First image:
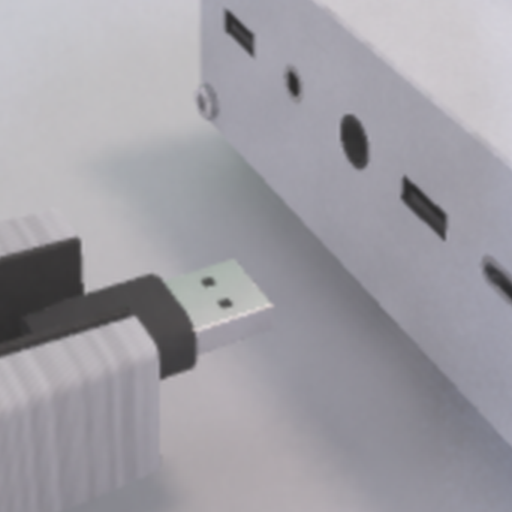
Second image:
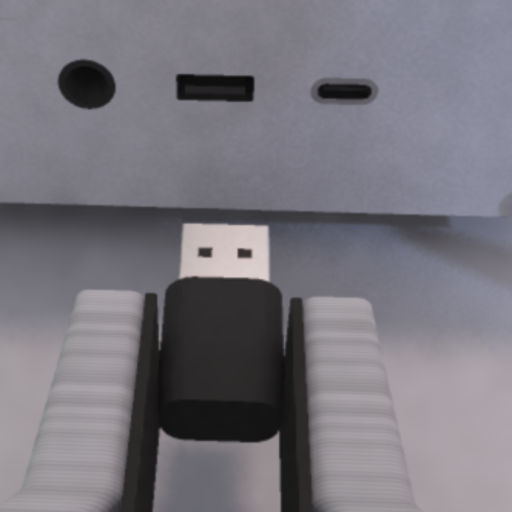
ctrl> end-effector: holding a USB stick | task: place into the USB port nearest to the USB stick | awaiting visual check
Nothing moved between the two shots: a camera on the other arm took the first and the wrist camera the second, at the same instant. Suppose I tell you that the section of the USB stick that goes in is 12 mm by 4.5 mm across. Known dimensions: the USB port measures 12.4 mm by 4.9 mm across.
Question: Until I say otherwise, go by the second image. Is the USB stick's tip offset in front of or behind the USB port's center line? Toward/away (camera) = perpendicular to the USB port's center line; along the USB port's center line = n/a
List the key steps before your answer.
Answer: The second image: tip at (225, 235), USB port at (215, 88)
The first image: tip at (253, 293), USB port at (423, 207)
Let g be the gap along the axis, d the offset away from the second image's camera, and s the offset to the right in the second image
s ≈ 2.4 mm
In the second image it looks 19.9 mm out along the axis: 0.56 g + 0.83 d - 0.01 s = 19.9
In the first image it looks 26.2 mm out along the axis: 0.87 g + 0.32 d - 0.37 s = 26.2
Solving: g = 29.7 mm, d = 4.0 mm
Answer: Behind
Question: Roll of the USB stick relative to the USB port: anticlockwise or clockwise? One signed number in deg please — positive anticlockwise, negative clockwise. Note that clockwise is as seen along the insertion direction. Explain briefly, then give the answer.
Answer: Across its tip, its midline runs from (182, 233) to (268, 236)
Matched to the USB port, that would run from (182, 233) to (268, 236)
So it's rolled about 0°
Answer: 0
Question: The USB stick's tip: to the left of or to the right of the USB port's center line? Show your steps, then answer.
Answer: Tip at (225, 235), USB port at (215, 88)
Gap along the axis ≈ 29.6 mm
Pushed straight in, it lands at (229, 110)
Its miss has a component of 15.1 px to the right
Scale that way ≈ 6.24 px/mm
Offset = 15.1 / 6.24 = 2.4 mm
Answer: Right
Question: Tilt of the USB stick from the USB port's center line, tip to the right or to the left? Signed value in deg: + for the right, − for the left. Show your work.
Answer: Tip at (225, 235)
30 mm back along its center line: (219, 414)
If it were straight, that would be at (219, 410)
The difference has a component of 0.3 px to the right
At about 8.54 px/mm, that's 0.3 / 8.54 = 0.0 mm
Its rear end leans asin(0.0 / 30) = 0° that way
Answer: 0
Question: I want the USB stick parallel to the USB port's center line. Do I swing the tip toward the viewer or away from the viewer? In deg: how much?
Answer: Away, 1°
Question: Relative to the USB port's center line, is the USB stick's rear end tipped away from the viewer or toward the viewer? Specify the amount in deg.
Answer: Away, 1°
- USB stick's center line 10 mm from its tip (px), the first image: (188, 314)
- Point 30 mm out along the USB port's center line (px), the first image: (243, 261)
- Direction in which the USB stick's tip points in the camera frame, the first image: [0.84, -0.25, 0.47]
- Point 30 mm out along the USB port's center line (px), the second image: (208, 214)
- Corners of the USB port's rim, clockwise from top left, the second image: (176, 73), (254, 75), (253, 102), (176, 100)
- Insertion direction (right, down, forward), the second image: [0.04, -0.73, 0.68]
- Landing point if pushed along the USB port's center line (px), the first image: (430, 238)
